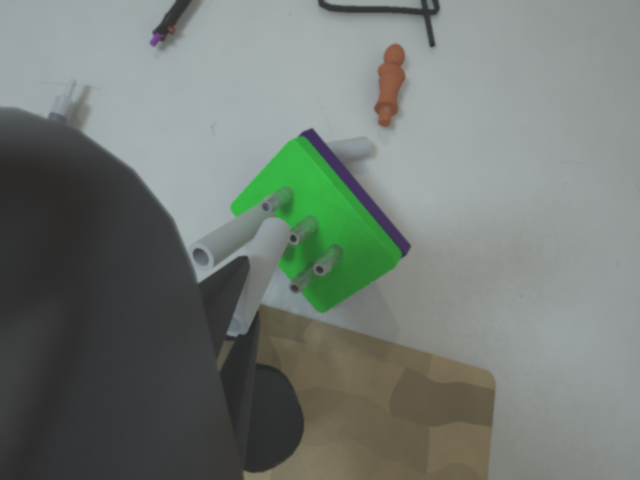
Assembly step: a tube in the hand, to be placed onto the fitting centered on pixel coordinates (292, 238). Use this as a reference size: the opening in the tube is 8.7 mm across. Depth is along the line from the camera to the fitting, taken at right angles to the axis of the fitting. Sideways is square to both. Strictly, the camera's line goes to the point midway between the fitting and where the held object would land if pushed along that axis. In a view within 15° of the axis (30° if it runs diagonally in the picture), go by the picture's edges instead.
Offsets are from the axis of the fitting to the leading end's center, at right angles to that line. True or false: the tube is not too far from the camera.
True
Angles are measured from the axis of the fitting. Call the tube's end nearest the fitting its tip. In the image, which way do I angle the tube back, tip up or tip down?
Tip down
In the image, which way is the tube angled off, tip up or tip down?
Tip up
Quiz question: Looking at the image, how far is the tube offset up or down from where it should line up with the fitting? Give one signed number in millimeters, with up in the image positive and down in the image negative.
+7.7 mm
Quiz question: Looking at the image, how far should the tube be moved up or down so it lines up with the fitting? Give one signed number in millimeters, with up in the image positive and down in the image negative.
-7.7 mm
